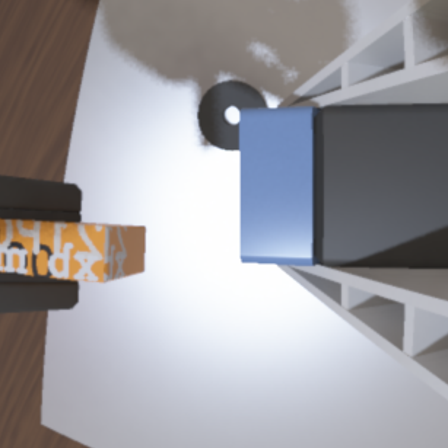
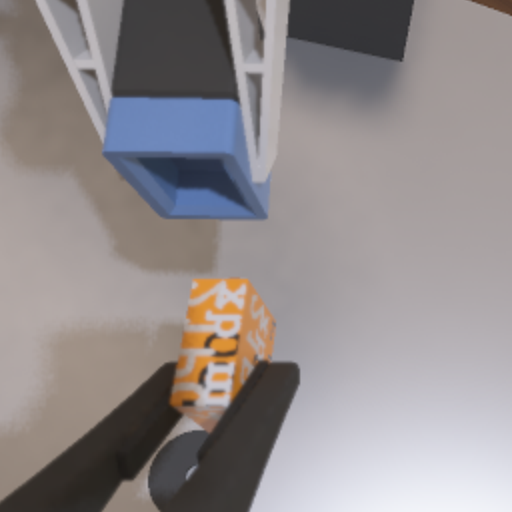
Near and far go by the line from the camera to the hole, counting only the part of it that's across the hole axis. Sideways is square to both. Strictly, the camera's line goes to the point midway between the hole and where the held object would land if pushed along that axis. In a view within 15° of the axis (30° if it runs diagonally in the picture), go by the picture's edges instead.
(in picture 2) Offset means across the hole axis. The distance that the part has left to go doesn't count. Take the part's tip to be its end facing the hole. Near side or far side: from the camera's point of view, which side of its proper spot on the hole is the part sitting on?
Near side

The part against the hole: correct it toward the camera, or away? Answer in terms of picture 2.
away

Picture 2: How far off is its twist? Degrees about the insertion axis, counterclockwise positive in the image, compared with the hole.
+3.9

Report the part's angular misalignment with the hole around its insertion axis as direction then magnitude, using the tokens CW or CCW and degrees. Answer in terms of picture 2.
CCW 3.9

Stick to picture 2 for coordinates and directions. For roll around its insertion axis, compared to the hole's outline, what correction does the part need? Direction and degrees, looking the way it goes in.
Clockwise 3.9°

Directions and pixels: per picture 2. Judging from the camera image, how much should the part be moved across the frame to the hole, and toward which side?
11.6 mm toward the left

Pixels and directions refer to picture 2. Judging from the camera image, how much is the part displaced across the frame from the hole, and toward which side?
11.6 mm toward the right

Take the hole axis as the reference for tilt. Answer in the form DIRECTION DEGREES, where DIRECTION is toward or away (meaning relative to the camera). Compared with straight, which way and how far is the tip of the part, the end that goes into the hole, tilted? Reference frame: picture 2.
away 7.8

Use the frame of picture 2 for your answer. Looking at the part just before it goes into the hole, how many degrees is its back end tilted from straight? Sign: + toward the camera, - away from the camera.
+7.8°

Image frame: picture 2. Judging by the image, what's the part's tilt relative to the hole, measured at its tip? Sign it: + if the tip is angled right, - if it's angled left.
4.1°

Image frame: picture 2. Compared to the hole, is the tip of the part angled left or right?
Right.

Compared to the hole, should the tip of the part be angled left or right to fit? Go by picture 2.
Left.
